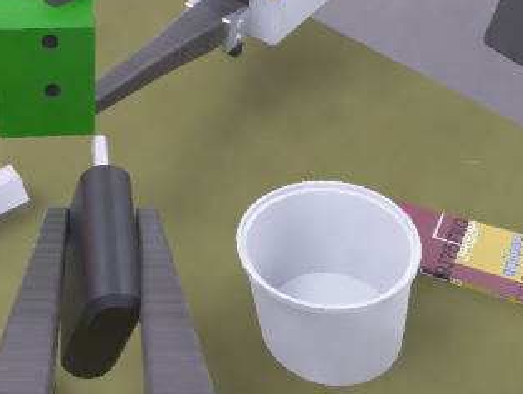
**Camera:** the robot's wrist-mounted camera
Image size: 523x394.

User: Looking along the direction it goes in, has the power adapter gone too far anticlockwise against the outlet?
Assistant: No
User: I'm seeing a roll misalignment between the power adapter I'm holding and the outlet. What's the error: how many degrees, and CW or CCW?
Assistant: 14° CW
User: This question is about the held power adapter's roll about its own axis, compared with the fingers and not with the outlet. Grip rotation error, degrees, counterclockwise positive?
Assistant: -14°
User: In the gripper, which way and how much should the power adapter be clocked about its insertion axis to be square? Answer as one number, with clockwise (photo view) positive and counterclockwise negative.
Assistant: -14°
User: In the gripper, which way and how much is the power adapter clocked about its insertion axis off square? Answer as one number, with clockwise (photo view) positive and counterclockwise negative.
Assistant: 14°
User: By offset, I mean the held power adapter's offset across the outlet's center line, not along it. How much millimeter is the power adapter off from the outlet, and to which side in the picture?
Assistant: 11.0 mm to the right
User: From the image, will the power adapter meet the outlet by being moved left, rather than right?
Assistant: Yes
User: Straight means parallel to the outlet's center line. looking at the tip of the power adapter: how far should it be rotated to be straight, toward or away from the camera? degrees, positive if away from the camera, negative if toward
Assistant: +3°
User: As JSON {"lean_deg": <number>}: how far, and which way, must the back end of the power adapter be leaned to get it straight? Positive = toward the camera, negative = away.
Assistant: {"lean_deg": 3}
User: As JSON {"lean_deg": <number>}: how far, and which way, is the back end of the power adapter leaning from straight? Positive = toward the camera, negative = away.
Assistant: {"lean_deg": -3}
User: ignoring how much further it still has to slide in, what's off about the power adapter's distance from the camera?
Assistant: it's too far
